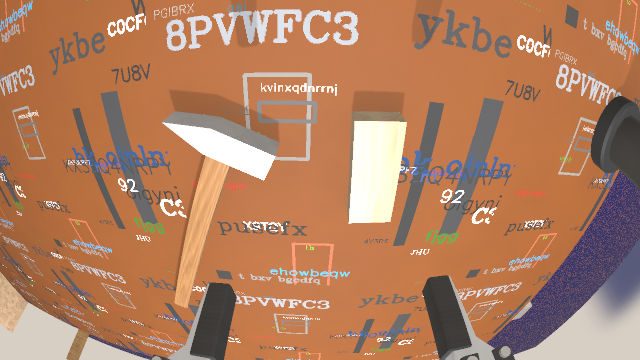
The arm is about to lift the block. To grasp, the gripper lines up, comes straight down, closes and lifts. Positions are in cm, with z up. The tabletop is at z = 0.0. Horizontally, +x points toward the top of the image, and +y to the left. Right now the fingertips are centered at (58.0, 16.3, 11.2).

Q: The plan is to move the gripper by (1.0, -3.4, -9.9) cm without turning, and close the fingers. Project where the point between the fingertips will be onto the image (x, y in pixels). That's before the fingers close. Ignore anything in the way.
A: (374, 158)

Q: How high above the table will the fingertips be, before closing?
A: 1.3 cm

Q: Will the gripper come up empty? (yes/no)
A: no

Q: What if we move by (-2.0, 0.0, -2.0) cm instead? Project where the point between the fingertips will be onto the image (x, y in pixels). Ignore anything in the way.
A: (327, 280)

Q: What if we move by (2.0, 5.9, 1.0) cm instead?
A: (178, 278)
